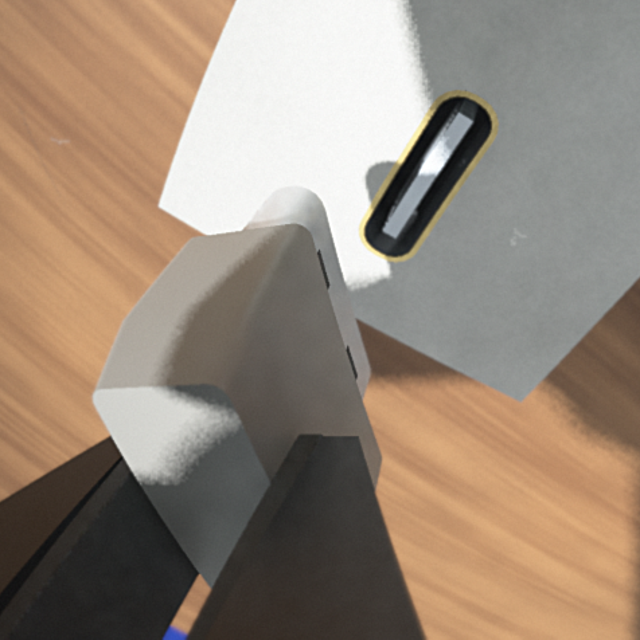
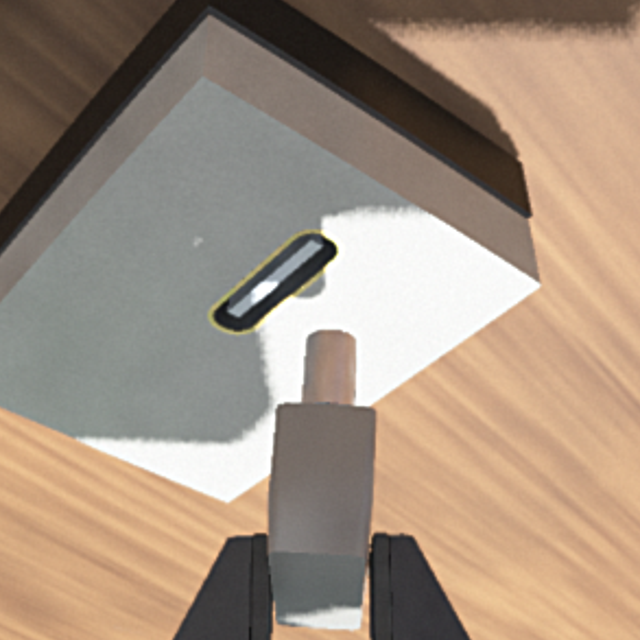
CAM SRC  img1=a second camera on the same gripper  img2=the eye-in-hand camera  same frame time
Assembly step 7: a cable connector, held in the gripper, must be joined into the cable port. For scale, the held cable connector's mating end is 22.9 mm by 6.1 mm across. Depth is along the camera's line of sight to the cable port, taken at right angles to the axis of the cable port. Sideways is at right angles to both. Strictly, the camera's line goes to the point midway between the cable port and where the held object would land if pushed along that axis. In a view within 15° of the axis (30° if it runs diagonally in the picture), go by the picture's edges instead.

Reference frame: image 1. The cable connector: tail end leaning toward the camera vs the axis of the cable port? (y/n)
Yes

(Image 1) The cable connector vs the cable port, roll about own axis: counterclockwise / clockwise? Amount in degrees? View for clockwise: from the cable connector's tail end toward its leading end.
39.9° counterclockwise

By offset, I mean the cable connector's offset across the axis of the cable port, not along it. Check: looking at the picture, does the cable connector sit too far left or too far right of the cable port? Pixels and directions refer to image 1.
Too far left

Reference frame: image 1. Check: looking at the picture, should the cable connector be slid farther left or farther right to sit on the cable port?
Farther right

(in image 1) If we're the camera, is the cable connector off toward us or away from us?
away from us

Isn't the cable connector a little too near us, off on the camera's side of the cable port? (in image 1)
No
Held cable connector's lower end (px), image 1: (319, 294)
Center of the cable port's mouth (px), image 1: (423, 181)
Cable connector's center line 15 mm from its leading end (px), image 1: (274, 394)
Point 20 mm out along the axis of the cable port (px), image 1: (381, 287)
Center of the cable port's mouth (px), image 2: (273, 284)
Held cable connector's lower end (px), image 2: (331, 380)
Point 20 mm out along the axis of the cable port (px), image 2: (271, 405)
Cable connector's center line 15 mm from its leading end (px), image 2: (324, 489)
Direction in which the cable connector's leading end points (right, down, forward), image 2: [0.08, -0.83, 0.55]
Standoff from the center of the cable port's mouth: 17.8 mm
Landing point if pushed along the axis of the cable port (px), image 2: (329, 273)
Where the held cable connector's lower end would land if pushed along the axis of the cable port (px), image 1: (365, 202)

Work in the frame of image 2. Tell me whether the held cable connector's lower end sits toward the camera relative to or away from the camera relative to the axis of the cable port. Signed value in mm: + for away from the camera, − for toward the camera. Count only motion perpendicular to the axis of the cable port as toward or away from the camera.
-2.1

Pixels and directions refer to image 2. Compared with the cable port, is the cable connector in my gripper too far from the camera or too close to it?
It's too close to the camera.
